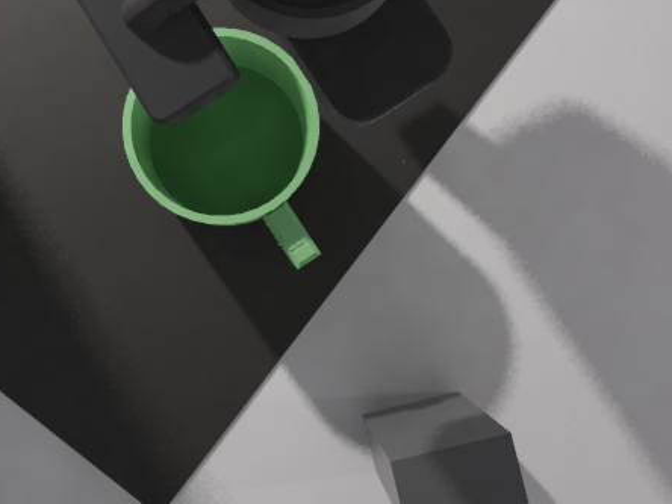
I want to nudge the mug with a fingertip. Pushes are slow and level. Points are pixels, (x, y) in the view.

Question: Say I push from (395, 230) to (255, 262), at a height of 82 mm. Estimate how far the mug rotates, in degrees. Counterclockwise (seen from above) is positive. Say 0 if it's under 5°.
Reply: -32
